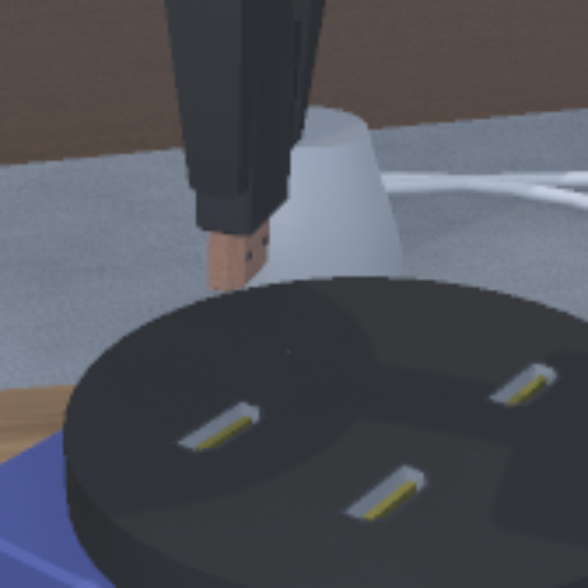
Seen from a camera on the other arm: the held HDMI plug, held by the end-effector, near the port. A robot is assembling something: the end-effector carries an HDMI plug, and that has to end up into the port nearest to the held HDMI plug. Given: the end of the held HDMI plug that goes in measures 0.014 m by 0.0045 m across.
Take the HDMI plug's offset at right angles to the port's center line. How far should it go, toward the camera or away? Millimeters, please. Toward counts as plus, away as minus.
+4.1 mm
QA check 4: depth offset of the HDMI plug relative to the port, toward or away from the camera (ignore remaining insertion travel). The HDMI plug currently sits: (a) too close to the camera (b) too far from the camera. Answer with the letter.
b
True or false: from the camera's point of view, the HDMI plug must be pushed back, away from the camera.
False
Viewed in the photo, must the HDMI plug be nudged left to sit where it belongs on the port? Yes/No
Yes
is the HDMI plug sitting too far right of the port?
yes
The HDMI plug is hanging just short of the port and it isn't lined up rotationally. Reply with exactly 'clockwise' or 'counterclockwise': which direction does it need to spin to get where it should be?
clockwise
